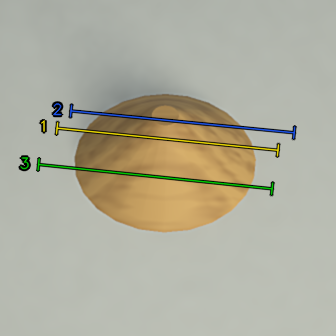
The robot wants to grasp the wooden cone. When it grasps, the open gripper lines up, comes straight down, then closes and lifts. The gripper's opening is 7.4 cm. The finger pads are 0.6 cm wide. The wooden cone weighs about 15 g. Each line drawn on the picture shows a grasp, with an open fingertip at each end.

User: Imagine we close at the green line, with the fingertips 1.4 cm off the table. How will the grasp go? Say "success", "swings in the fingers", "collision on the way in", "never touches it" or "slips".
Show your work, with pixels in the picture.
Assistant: Open fingertips: (38, 164) and (272, 188)
Way in: clear.
Between the pads: nothing. They close 0.3 cm short of it.
Answer: never touches it
